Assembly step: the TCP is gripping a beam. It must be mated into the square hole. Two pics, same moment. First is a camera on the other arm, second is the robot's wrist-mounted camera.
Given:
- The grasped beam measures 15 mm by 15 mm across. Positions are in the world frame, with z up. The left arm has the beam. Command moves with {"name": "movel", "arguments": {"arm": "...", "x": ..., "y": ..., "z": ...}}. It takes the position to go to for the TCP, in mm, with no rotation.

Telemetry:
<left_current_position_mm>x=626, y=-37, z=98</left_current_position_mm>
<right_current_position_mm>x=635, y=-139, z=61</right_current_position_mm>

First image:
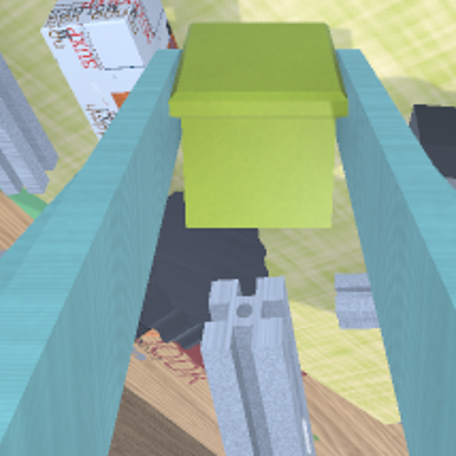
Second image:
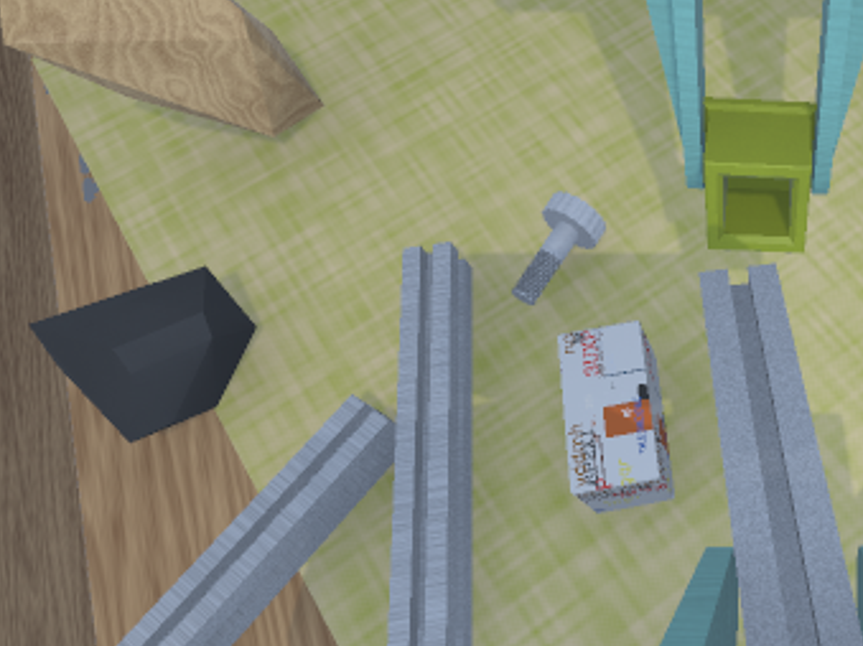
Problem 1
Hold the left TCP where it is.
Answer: {"name": "movel", "arguments": {"arm": "left", "x": 626, "y": -37, "z": 98}}
